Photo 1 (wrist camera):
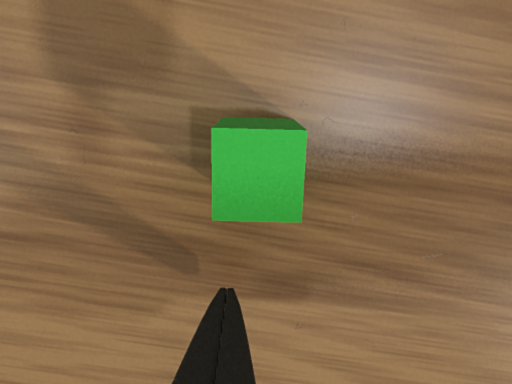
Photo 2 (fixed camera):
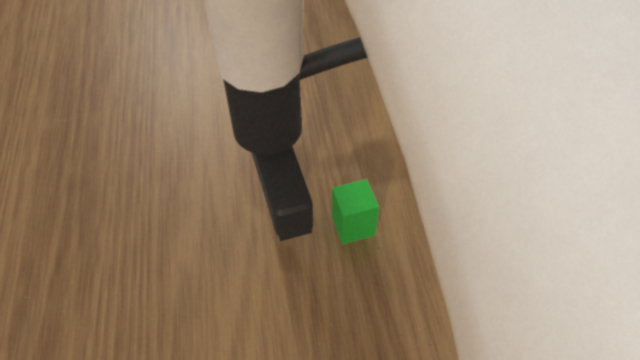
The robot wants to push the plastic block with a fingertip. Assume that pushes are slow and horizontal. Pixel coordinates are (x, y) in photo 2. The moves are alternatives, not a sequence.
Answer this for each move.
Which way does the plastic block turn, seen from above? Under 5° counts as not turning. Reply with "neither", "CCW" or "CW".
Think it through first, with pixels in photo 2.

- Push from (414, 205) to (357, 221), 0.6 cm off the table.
Center of mass: (354, 212)
The line of the push goes through the center of mass.
That leaves almost no lever to turn it.
Answer: neither

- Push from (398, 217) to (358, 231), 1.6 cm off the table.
Center of mass: (354, 212)
Looking along the push, its line passes 1.6 cm left of the center of mass.
Pushing on the left turns it clockwise.
Answer: CW

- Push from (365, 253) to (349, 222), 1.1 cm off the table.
Center of mass: (354, 212)
Looking along the push, its line passes 0.5 cm left of the center of mass.
Pushing on the left turns it clockwise.
Answer: CW
